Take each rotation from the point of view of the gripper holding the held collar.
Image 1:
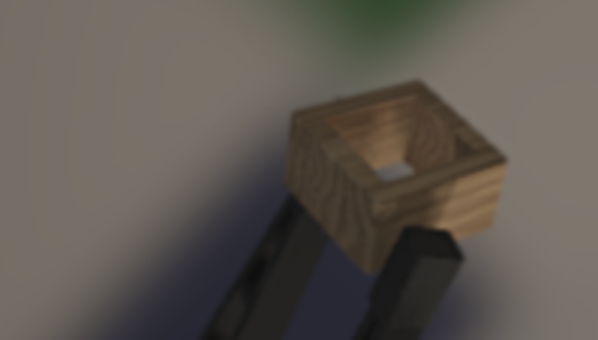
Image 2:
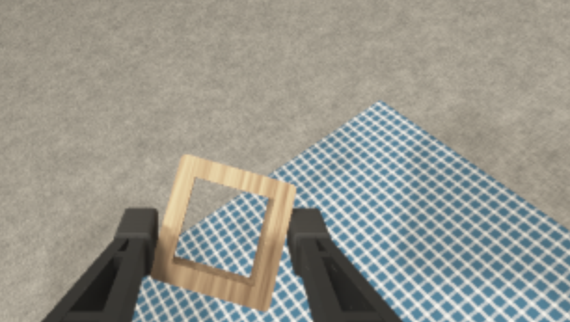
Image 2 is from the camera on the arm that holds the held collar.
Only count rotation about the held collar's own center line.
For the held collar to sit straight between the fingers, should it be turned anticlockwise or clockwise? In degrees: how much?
anticlockwise, 15°
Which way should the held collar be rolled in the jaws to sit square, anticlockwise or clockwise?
anticlockwise
